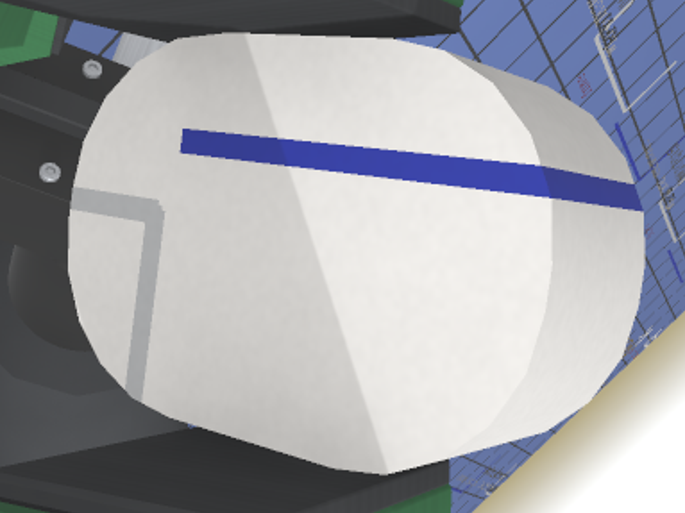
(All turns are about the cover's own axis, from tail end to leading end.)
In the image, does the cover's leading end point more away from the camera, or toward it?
away

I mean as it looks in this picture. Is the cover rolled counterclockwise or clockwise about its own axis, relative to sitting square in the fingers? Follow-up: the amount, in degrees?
clockwise, 7°

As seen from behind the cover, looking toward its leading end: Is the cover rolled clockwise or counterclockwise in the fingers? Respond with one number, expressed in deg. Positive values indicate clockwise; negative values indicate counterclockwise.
7
